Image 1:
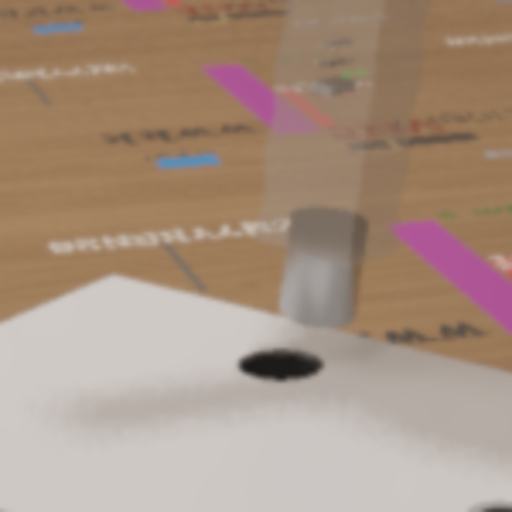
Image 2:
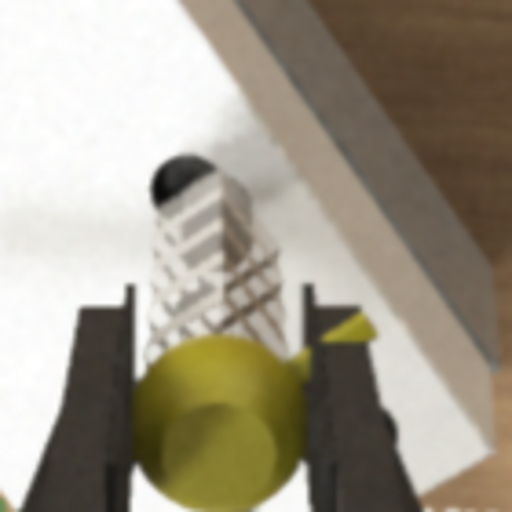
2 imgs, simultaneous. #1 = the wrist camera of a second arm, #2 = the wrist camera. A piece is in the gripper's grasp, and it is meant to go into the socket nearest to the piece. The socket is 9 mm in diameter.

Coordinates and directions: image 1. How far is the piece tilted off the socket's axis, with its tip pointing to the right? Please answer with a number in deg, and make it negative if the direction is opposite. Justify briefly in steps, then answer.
Tip at (317, 314)
30 mm back along its center line: (350, 56)
If it were straight, that would be at (319, 55)
The difference has a component of 30.8 px to the right
At about 9.24 px/mm, that's 30.8 / 9.24 = 3.3 mm
Its tail end leans asin(3.3 / 30) = 6° that way, so its tip points to the left
So: -6
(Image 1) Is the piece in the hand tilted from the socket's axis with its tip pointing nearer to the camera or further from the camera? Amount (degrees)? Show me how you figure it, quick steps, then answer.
If it were straight, the piece would be seen about 69° from end-on
It's seen about 70° from end-on
Its tail end leans 70 - 69 = 1° further from the camera, so its tip points nearer to the camera
So: nearer, 1°
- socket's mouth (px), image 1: (280, 364)
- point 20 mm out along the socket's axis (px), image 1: (280, 196)
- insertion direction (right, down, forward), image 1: [0.01, 0.93, 0.37]
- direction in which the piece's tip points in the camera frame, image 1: [-0.10, 0.93, 0.36]
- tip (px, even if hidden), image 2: (217, 205)
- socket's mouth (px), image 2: (187, 190)
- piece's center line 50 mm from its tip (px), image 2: (218, 380)
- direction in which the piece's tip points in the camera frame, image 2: [0.00, -0.23, 0.97]
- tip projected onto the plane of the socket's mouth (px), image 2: (221, 191)
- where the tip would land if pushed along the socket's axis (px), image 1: (316, 359)
